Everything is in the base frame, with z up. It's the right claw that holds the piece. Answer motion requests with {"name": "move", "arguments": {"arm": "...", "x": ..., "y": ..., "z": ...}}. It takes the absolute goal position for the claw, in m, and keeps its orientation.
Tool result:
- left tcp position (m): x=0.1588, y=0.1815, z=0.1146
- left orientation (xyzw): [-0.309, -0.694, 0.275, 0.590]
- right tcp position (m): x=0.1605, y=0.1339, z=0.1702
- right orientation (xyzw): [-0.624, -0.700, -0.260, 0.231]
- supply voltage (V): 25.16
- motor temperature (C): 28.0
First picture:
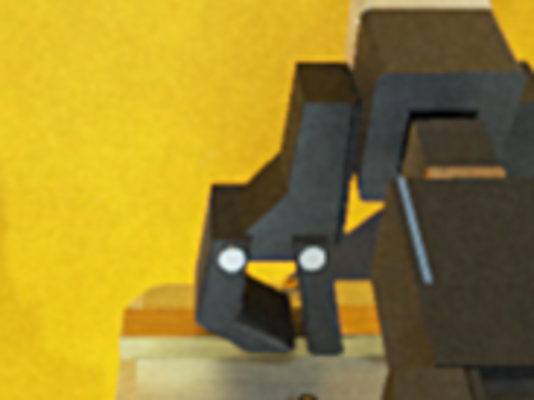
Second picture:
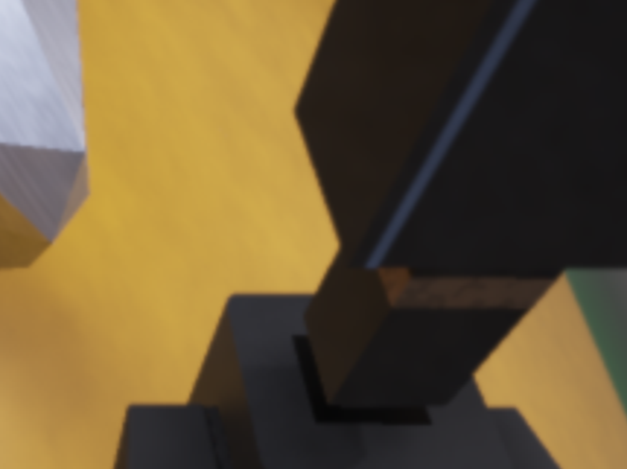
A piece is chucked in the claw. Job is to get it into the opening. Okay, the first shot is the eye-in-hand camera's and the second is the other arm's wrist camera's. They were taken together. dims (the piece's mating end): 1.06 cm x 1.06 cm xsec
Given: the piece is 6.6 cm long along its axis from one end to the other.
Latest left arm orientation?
[-0.309, -0.694, 0.275, 0.590]
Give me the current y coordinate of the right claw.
0.1339
